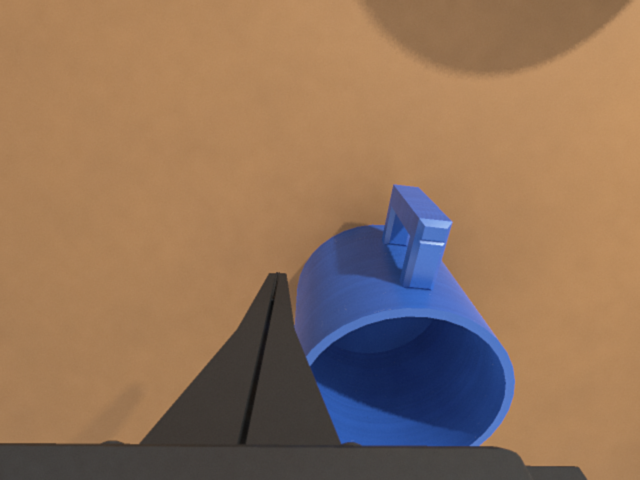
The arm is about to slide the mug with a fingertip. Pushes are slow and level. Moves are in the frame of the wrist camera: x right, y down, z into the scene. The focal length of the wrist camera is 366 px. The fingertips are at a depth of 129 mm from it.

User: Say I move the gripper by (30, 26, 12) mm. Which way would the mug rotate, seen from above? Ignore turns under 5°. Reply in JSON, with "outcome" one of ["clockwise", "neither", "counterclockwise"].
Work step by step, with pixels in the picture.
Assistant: The push goes from (278, 280) to (358, 343).
In the picture, it goes mostly right.
The center of mass is at (383, 319). Projected to the push's height, it's at (400, 377).
The push's line passes through the center of mass.
Pushing right, through the center of mass, slides it with almost no turn.
Answer: {"outcome": "neither"}

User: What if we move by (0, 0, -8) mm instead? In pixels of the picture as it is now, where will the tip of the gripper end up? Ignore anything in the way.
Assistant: (275, 283)

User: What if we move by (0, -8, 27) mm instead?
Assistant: (285, 253)

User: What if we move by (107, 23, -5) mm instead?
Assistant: (592, 349)
